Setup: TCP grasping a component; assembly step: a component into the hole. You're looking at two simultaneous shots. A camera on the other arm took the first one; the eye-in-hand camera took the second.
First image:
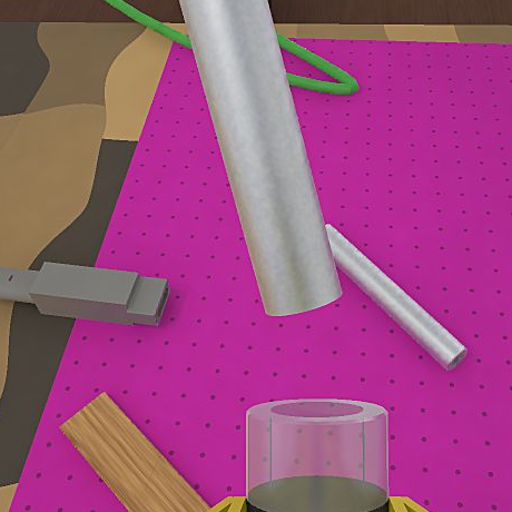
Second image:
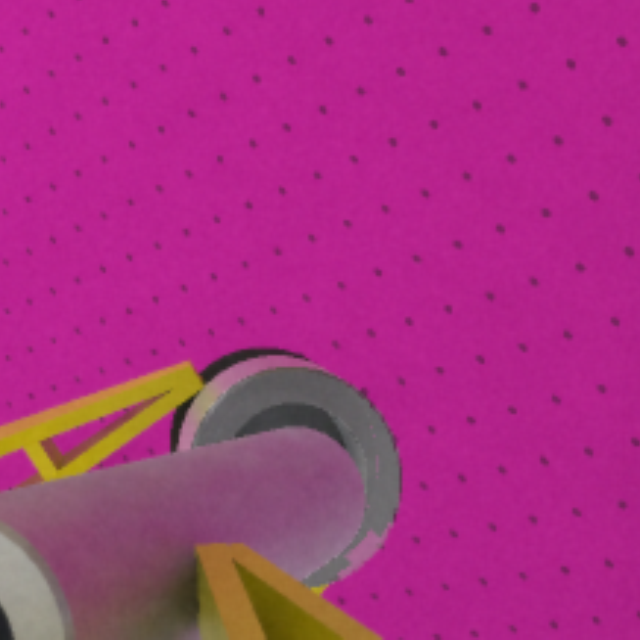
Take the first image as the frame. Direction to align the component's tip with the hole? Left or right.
right
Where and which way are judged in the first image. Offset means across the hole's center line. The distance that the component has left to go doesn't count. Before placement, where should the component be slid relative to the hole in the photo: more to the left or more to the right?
It should be slid more to the right.
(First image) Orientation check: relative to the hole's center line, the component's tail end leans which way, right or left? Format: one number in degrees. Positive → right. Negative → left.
-14
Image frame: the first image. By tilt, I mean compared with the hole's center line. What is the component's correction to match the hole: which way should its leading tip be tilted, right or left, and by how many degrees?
Left, 14 degrees
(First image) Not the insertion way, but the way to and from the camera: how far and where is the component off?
1 mm too close to the camera
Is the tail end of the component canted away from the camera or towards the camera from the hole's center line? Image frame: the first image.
towards
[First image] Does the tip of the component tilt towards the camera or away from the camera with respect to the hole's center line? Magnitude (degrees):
13° away
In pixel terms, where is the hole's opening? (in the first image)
(316, 409)
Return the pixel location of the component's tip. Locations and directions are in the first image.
(303, 302)
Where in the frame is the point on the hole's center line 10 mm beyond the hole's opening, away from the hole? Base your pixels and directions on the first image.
(316, 343)
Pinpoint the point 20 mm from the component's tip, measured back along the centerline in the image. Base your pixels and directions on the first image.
(270, 175)
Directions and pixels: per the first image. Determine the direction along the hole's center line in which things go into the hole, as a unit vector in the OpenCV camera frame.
[0.00, 1.00, -0.07]
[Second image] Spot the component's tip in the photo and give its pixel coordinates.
(298, 496)
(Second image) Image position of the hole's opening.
(295, 477)
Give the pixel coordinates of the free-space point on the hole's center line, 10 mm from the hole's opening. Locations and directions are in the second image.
(311, 493)
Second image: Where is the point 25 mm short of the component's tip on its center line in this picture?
(239, 521)
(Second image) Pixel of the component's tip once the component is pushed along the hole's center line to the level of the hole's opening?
(273, 468)
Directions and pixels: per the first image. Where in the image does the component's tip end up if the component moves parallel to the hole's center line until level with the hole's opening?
(304, 410)
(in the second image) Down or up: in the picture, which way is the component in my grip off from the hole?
up
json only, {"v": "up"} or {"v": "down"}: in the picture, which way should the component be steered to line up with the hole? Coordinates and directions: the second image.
{"v": "down"}
